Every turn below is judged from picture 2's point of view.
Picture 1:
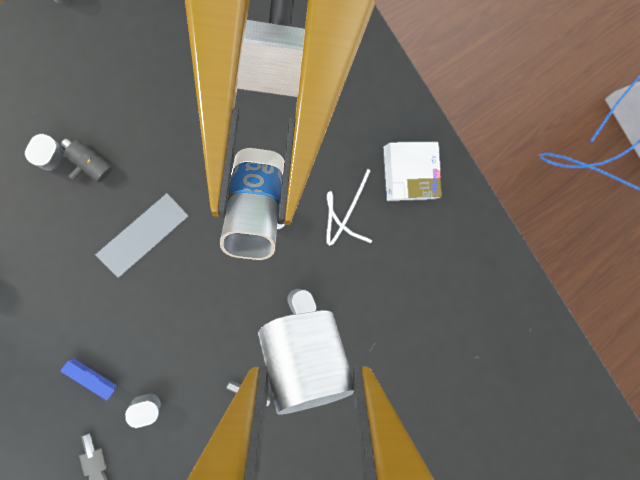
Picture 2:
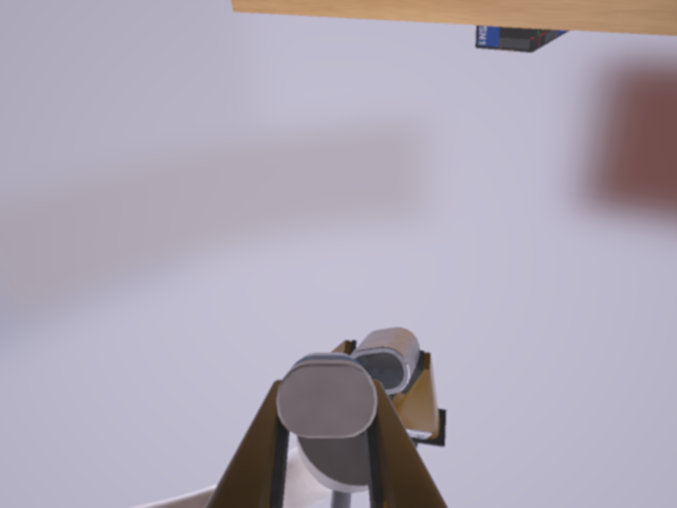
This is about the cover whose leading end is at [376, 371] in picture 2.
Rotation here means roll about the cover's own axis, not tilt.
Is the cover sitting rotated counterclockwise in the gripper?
Yes
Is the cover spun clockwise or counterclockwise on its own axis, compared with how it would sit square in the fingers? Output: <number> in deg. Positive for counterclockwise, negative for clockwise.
22.7
